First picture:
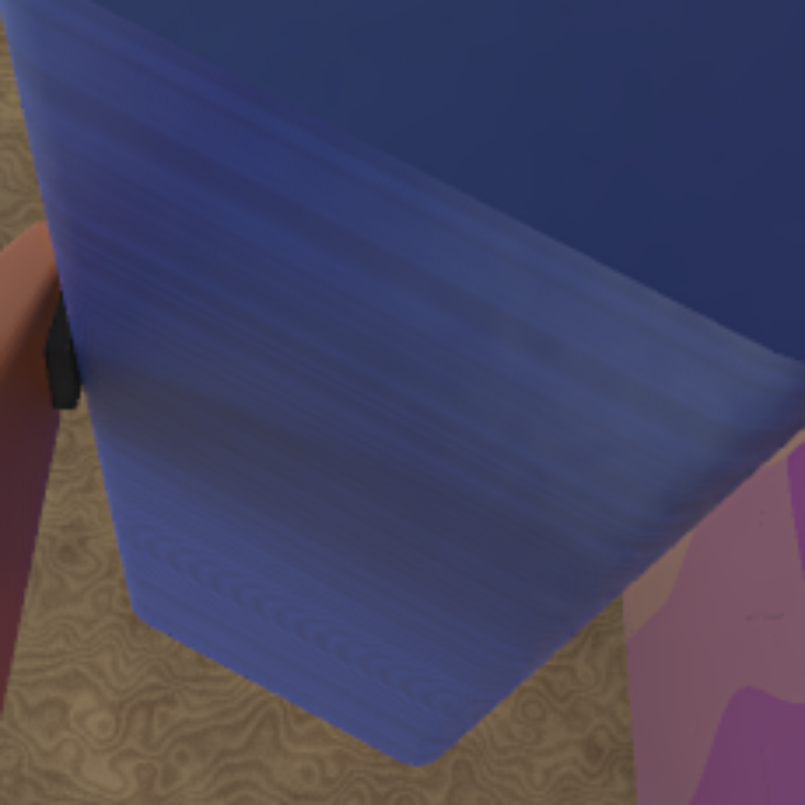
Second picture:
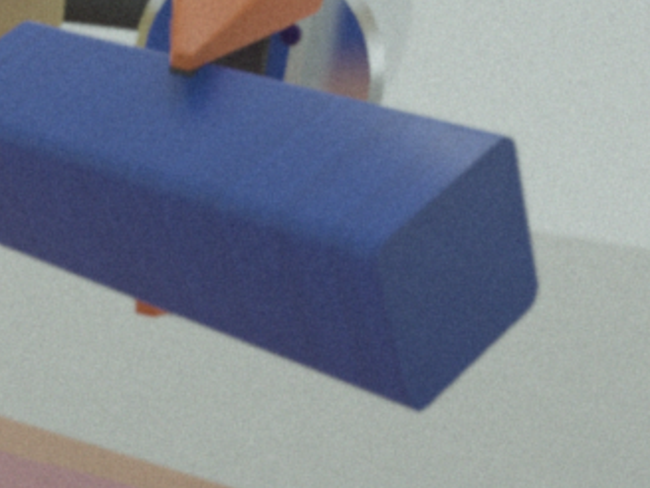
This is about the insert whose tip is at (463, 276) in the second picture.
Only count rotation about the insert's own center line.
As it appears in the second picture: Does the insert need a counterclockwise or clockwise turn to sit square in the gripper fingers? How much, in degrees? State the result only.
Clockwise, 27°
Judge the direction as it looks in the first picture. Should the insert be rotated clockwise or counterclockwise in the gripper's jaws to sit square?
Counterclockwise
